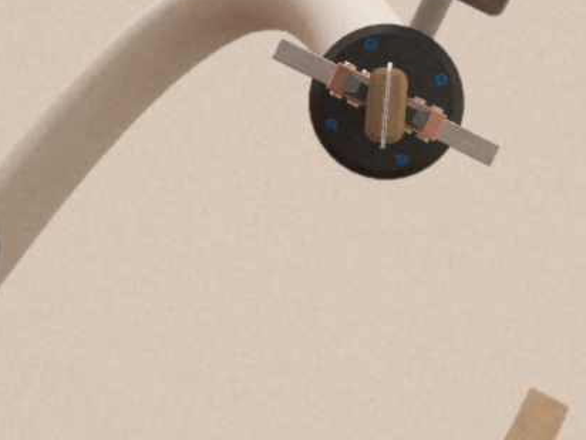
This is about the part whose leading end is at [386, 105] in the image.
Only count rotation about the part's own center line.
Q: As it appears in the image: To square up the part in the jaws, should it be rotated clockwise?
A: Yes
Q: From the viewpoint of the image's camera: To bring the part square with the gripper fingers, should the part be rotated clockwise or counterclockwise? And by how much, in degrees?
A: Clockwise, 21 degrees
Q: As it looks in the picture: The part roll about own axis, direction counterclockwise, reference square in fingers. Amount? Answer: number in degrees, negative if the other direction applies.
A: +21
